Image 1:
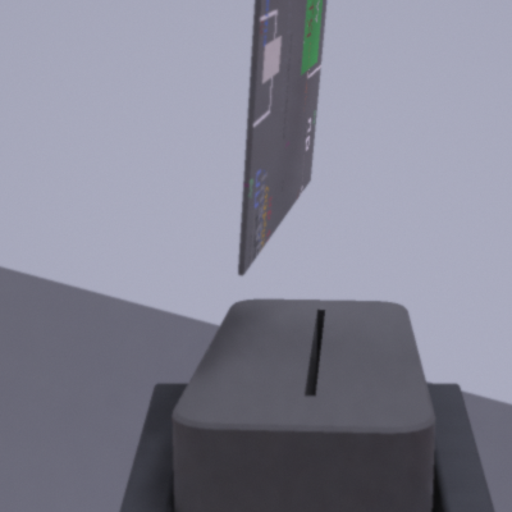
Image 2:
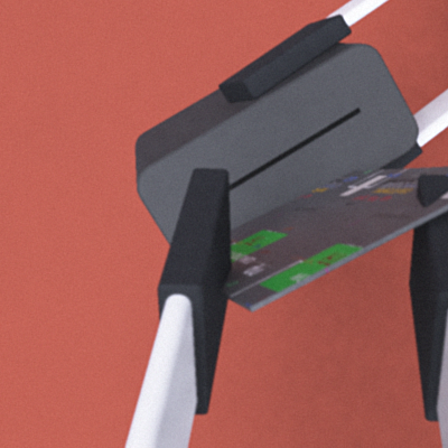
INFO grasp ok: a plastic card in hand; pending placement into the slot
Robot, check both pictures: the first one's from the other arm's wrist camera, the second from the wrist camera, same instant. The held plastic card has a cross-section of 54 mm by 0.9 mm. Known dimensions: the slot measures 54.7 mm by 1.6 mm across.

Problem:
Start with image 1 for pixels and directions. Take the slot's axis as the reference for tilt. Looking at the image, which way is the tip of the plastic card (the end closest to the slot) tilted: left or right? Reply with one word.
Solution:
left
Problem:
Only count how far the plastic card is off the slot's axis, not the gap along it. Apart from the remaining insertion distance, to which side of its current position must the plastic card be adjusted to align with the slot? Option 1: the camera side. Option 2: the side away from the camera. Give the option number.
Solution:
1
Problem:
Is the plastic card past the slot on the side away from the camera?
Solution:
Yes
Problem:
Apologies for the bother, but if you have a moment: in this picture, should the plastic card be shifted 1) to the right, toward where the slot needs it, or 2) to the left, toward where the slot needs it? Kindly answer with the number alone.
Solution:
1
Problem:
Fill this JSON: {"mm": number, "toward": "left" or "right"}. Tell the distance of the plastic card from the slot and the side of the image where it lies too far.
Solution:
{"mm": 6.3, "toward": "left"}
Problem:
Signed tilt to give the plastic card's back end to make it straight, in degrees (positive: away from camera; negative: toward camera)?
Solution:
+11°
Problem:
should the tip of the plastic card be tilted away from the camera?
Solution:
no
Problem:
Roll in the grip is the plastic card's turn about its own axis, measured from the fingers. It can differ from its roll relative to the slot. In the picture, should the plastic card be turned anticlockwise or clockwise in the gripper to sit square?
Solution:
clockwise
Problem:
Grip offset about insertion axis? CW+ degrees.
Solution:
-26°
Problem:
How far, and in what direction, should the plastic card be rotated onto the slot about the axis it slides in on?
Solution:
8 degrees counterclockwise
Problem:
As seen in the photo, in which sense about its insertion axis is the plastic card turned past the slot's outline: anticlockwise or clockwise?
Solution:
clockwise
